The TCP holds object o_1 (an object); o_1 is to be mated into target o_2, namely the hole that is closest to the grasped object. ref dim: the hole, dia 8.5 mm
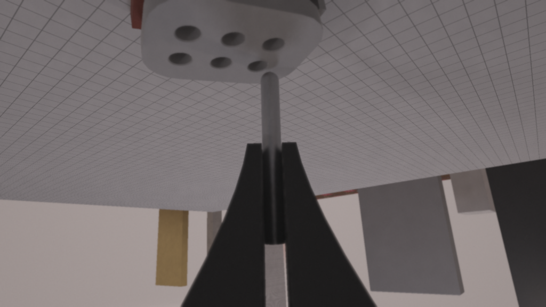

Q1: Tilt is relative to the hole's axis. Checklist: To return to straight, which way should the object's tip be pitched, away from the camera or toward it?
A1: The tip should be pitched 3° away from the camera.

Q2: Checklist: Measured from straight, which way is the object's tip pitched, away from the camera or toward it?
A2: The tip is pitched 3° toward the camera.

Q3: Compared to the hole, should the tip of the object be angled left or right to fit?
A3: Left.

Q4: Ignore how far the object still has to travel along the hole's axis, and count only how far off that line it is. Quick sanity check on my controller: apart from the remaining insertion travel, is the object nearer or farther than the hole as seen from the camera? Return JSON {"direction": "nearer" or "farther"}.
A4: {"direction": "farther"}

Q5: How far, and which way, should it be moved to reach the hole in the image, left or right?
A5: 4 mm left

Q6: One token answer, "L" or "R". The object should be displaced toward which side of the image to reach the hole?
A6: L
